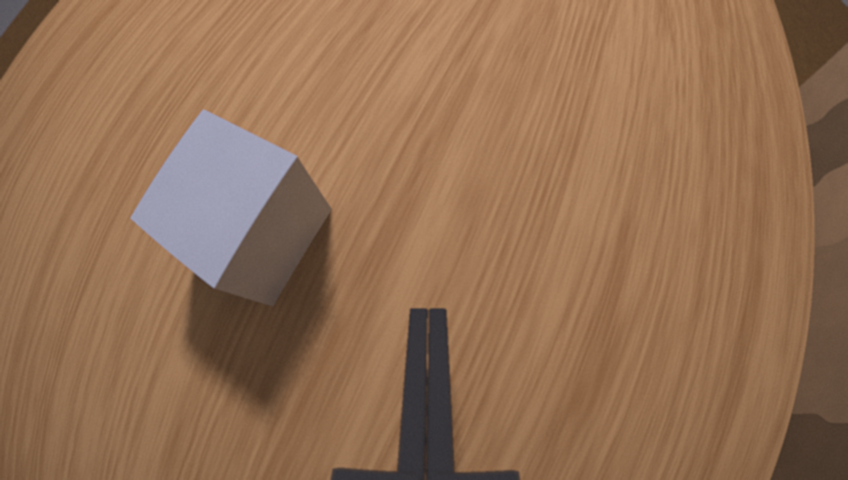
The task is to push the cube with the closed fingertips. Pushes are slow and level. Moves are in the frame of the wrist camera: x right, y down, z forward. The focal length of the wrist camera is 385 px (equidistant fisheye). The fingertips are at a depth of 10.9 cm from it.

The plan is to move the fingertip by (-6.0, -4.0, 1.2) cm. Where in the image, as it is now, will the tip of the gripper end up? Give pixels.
(250, 196)

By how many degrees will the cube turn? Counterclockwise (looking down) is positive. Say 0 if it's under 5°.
28

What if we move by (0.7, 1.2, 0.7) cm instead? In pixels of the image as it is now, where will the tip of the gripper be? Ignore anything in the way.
(451, 356)

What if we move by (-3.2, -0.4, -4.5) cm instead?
(257, 355)

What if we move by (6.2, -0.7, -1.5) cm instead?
(648, 302)
